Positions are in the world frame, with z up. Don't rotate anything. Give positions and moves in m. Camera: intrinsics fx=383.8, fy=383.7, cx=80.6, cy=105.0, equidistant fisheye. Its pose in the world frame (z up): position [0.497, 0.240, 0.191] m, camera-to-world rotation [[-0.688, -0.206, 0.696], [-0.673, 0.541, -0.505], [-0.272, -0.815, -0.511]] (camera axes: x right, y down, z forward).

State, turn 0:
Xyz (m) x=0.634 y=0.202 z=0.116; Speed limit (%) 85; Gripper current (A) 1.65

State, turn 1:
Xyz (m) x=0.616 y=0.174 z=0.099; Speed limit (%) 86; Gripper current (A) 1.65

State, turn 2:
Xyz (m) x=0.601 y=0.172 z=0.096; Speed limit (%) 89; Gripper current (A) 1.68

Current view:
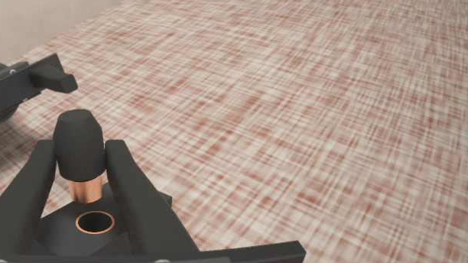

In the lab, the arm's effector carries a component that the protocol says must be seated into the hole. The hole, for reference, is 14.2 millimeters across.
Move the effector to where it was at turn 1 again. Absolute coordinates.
x=0.616 y=0.174 z=0.099
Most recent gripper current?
1.68 A
